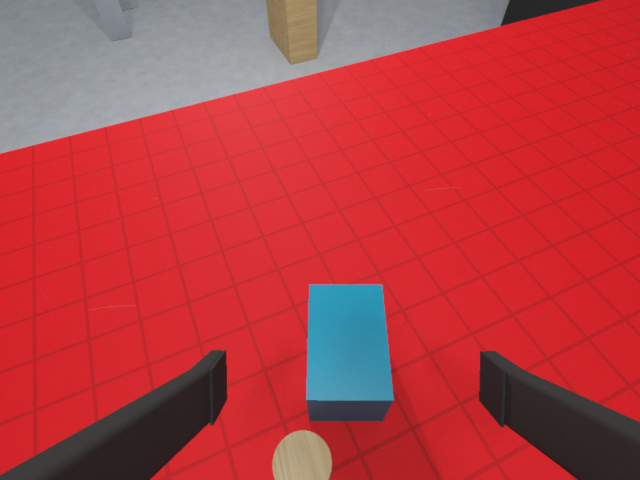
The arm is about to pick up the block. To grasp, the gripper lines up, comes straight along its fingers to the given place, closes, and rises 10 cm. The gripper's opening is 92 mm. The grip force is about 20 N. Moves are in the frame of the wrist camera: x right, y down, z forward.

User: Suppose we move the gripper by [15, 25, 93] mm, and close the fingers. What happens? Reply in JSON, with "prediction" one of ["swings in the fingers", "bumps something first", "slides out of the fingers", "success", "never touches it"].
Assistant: {"prediction": "success"}
